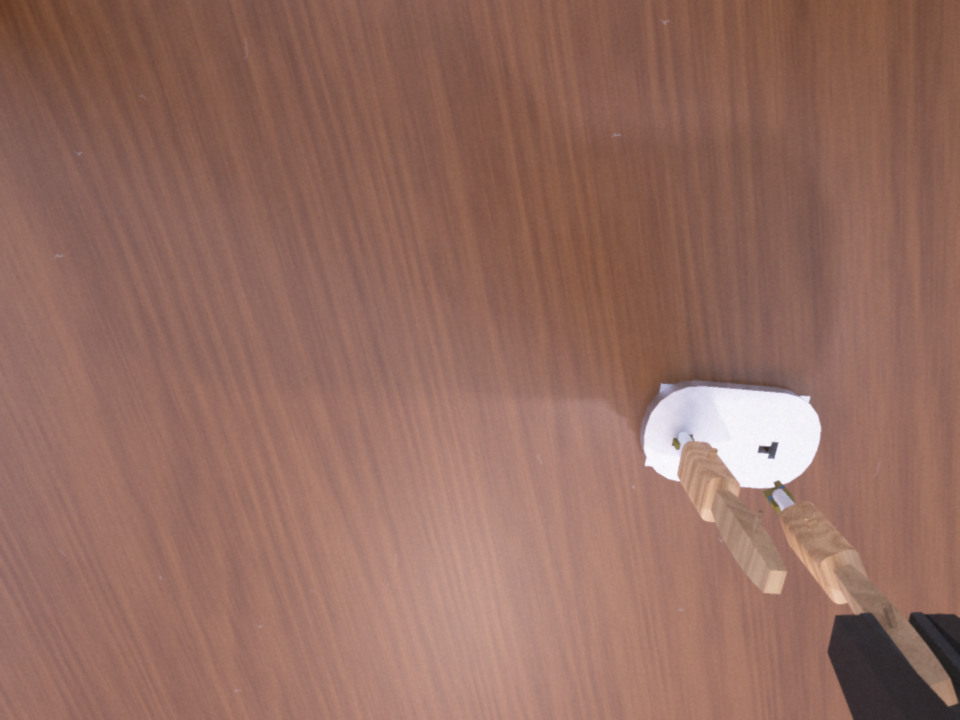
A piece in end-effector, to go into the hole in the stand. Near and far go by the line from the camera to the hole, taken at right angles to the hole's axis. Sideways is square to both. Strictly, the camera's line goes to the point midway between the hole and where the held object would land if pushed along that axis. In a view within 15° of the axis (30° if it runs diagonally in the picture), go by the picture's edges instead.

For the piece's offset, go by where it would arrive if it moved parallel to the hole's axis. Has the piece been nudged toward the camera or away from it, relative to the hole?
Toward it

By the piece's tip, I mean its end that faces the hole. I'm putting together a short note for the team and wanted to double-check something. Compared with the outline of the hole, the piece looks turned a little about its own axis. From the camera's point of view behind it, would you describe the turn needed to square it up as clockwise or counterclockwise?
Clockwise

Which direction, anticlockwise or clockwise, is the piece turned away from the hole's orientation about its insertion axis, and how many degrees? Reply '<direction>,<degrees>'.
anticlockwise,31

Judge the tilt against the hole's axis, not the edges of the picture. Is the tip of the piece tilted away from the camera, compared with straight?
Yes

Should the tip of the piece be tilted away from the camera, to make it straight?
No

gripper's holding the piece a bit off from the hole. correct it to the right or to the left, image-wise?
to the right

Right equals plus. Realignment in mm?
6.3 mm

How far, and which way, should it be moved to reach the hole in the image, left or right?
6.3 mm right
